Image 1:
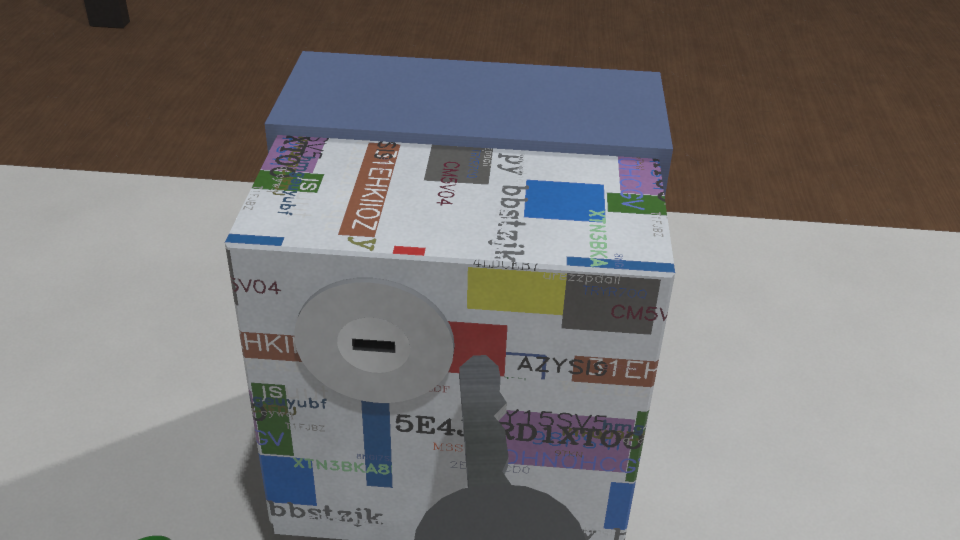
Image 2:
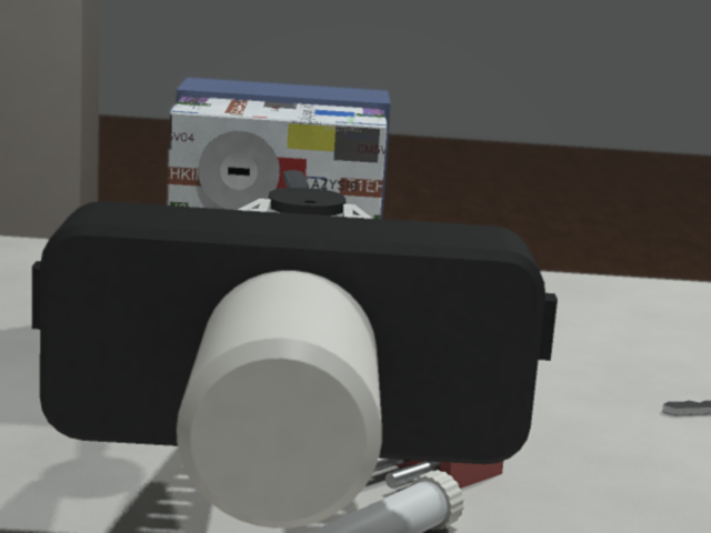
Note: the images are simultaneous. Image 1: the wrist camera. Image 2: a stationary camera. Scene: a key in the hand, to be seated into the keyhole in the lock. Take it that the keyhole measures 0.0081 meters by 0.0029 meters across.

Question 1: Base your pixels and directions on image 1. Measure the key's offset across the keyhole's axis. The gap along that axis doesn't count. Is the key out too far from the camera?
No
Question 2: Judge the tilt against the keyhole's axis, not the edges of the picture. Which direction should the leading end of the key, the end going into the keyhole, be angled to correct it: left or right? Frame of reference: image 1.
right
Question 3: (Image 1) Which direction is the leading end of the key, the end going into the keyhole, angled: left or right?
left
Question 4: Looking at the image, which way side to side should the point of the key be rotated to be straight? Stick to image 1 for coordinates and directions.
Right
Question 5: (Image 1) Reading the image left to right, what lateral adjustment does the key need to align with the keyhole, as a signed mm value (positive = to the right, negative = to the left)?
-19.6 mm
